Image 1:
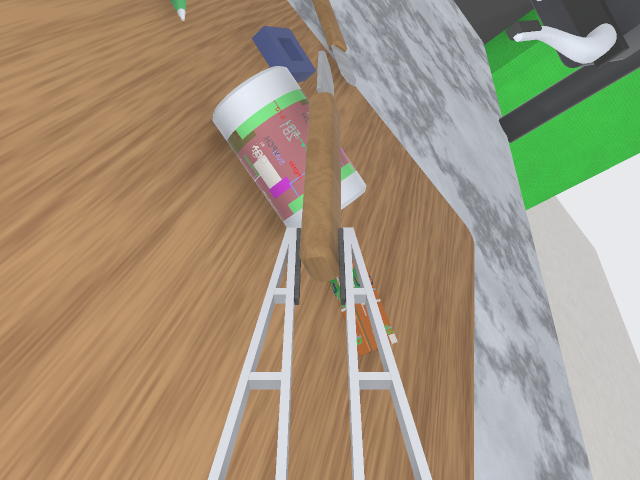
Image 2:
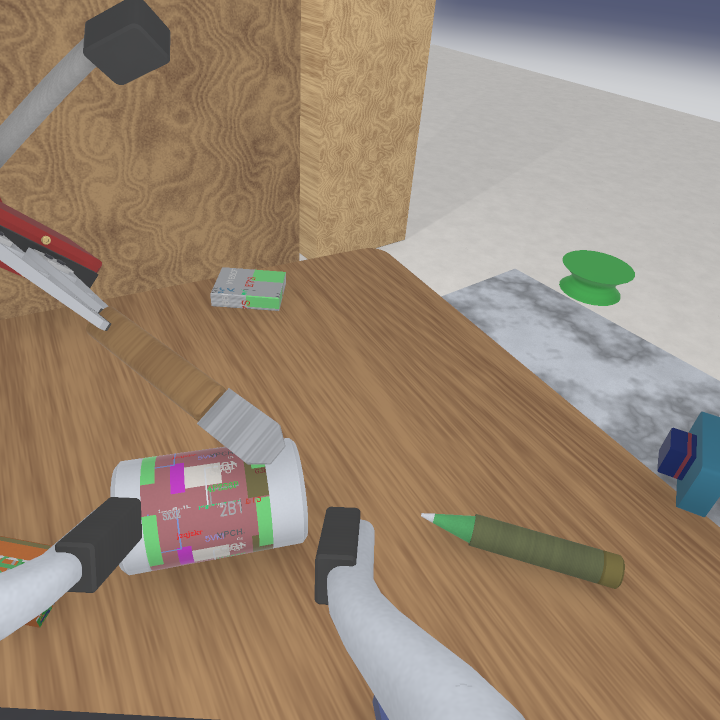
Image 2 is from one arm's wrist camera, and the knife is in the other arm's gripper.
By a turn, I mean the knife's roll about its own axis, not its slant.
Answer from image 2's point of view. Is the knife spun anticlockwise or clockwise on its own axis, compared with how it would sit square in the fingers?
clockwise
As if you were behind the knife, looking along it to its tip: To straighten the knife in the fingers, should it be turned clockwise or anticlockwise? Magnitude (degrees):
clockwise, 17.4 degrees
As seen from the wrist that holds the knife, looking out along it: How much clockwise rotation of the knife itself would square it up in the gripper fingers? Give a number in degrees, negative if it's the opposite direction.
17.4
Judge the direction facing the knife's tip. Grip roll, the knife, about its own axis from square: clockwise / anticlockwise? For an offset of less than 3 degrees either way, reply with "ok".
clockwise
